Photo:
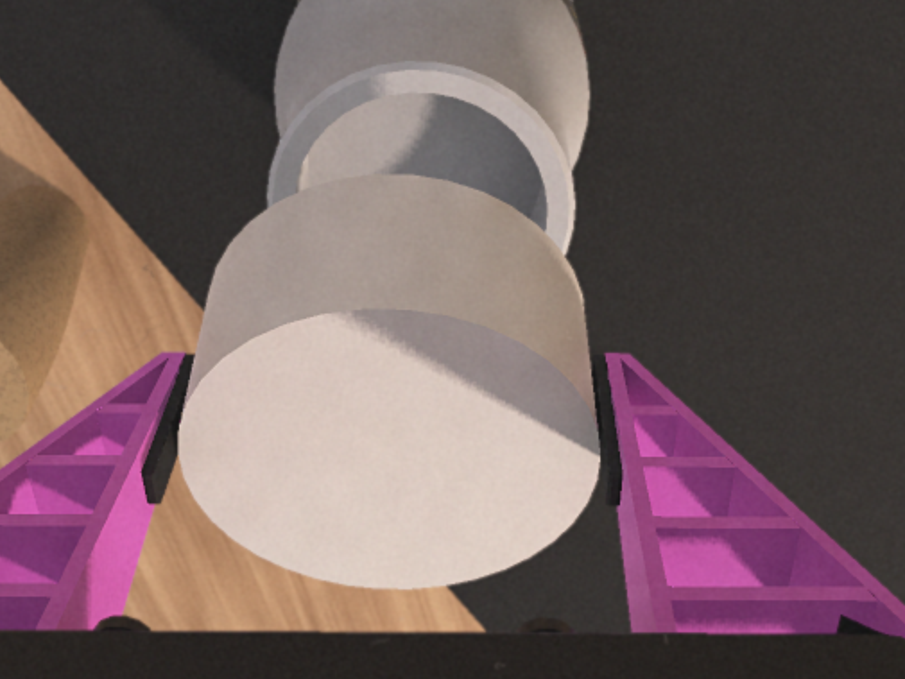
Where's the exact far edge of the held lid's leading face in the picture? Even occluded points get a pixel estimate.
[383, 452]

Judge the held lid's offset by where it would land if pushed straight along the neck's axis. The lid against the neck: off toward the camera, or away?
away

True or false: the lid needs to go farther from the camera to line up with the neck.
False

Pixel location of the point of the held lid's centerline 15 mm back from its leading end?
[393, 404]

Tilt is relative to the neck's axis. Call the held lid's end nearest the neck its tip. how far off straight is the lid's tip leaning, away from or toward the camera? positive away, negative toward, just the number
-10.3°

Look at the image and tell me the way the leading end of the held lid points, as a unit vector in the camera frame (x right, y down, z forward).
[-0.01, -0.72, 0.69]

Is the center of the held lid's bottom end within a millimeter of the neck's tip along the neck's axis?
No

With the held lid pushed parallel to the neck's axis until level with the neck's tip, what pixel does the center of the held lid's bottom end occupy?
[407, 240]

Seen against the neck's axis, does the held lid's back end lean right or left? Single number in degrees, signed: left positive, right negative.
-2.4

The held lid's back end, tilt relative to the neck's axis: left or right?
Right

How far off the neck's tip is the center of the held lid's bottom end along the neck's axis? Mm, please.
27 mm

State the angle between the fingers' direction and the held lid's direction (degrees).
10.6

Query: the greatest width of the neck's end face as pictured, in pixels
296

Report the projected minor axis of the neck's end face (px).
267

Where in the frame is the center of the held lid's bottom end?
[397, 329]

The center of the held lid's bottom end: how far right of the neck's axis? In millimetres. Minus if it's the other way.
-2

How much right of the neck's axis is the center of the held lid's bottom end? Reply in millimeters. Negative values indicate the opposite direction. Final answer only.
-2

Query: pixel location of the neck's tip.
[421, 214]

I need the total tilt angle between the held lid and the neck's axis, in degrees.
10.6
